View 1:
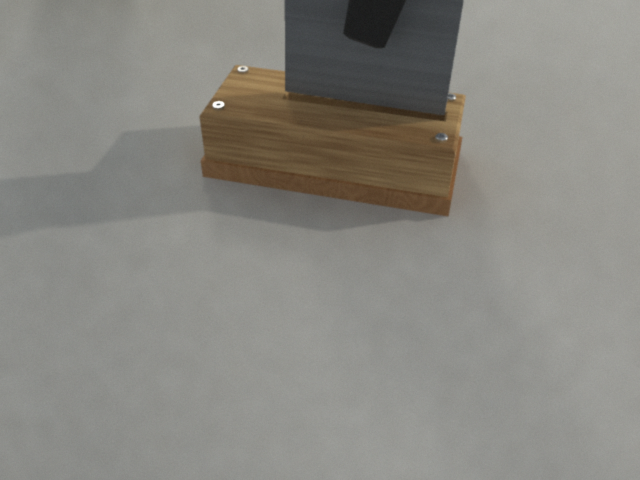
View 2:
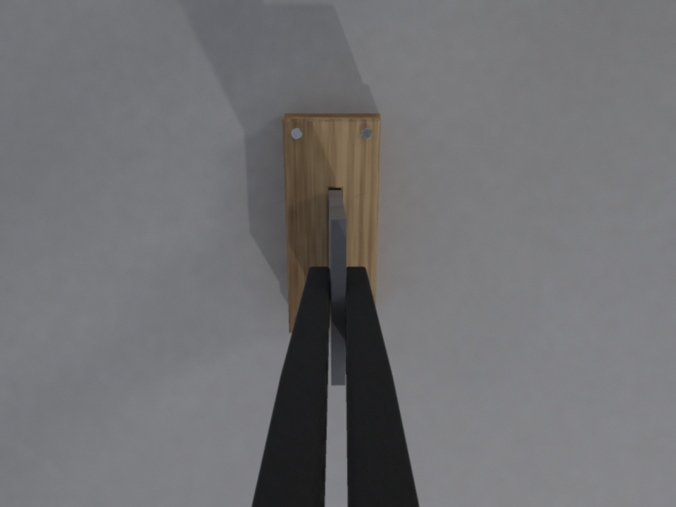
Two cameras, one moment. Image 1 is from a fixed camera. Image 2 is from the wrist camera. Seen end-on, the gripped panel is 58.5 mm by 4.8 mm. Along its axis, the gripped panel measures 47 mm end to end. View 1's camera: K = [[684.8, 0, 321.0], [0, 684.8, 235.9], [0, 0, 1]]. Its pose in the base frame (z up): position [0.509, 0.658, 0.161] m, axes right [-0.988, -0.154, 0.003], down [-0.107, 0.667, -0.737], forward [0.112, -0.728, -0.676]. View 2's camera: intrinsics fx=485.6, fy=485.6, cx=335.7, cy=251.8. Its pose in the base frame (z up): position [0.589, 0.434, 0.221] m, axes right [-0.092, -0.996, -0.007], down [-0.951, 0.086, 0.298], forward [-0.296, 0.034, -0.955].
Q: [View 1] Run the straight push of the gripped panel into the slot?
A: Yes. It's lined up and straight, so slide it straight in.
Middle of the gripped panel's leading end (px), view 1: [364, 100]
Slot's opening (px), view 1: [363, 105]
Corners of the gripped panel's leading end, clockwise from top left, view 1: [288, 85], [445, 109], [444, 115], [285, 91]
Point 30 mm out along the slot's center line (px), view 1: [368, 27]
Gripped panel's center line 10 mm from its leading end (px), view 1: [366, 75]
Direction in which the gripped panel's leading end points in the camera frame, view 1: [-0.03, 0.76, 0.65]
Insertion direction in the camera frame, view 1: [0.00, 0.74, 0.68]
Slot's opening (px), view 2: [334, 257]
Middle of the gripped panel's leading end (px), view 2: [334, 259]
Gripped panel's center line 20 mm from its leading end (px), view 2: [336, 277]
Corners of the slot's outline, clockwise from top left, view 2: [328, 188], [341, 188], [340, 322], [328, 321]
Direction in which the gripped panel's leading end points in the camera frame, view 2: [-0.03, -0.31, 0.95]
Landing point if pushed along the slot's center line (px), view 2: [334, 258]
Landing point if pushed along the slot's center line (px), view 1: [364, 105]

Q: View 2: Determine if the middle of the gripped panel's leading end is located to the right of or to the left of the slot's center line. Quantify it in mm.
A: 0.1 mm right

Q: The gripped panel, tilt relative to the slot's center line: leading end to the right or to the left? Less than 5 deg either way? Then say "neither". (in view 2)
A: neither

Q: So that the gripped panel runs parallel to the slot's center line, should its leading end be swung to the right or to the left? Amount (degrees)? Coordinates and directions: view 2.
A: 2 deg right
